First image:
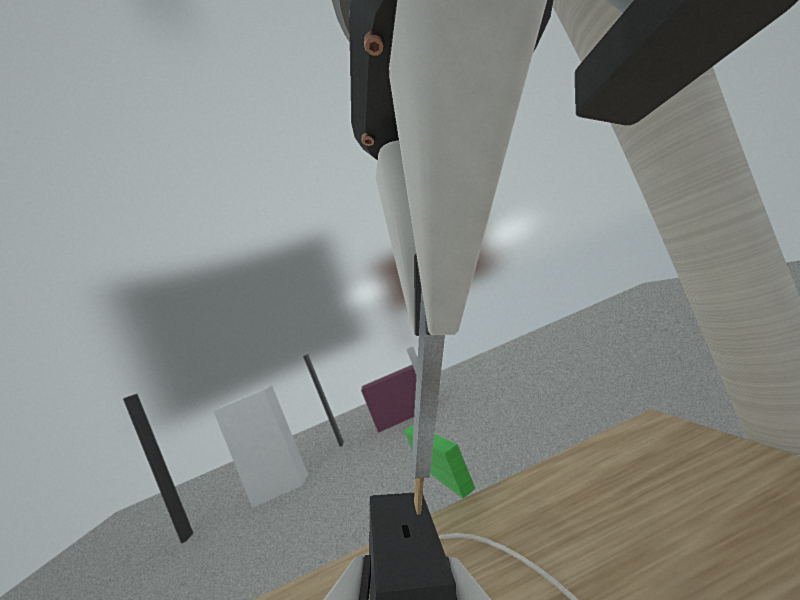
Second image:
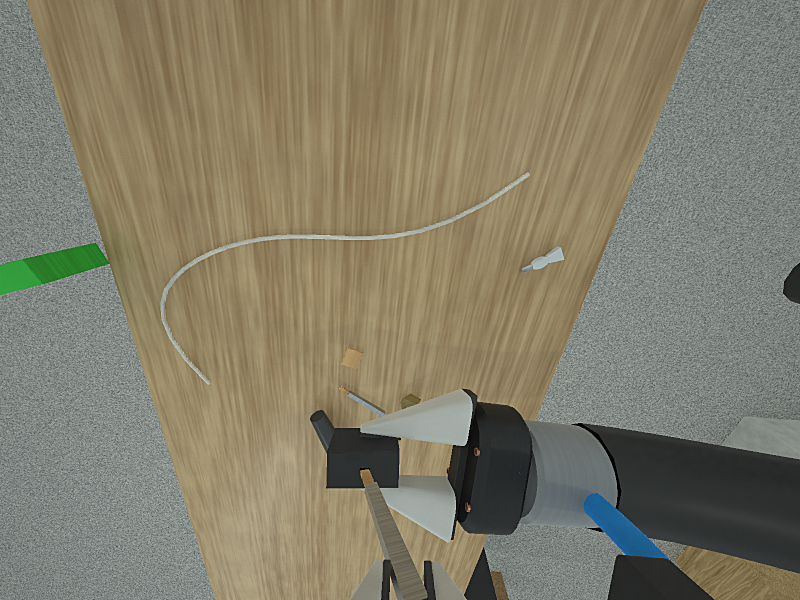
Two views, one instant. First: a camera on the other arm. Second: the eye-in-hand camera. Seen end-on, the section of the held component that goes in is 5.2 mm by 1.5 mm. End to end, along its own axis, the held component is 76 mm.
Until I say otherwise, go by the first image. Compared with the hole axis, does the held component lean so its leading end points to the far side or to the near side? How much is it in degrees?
far side, 15 degrees
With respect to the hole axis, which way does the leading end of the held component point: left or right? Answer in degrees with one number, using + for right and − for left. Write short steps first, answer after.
Leading end at (417, 507)
50 mm back along its center line: (428, 370)
If it were straight, that would be at (418, 359)
The difference has a component of 8.5 px right
At about 3.12 px/mm, that's 8.5 / 3.12 = 2.7 mm
Its back end leans asin(2.7 / 50) = 3° that way, so its leading end points left
So: -3
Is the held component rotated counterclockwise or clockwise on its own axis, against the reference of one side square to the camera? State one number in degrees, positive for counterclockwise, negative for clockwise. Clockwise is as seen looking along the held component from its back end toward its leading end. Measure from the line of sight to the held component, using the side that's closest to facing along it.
16
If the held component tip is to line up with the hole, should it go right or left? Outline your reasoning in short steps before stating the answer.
Leading end at (417, 507), hole at (406, 531)
Gap along the axis ≈ 7.4 mm
Pushed straight in, it lands at (417, 530)
Its miss has a component of 11.2 px right
Scale that way ≈ 2.98 px/mm
Offset = 11.2 / 2.98 = 3.8 mm
So: left
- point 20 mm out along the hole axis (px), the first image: (406, 470)
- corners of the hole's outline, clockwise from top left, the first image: (401, 525), (407, 524), (410, 537), (404, 538)
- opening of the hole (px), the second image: (364, 470)
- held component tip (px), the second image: (364, 471)
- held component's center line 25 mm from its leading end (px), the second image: (375, 500)
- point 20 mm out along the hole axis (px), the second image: (363, 493)
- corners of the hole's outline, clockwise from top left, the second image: (359, 468), (370, 468), (369, 471), (359, 471)
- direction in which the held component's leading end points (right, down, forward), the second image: [-0.32, -0.03, 0.95]
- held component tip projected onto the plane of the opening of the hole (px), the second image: (365, 463)
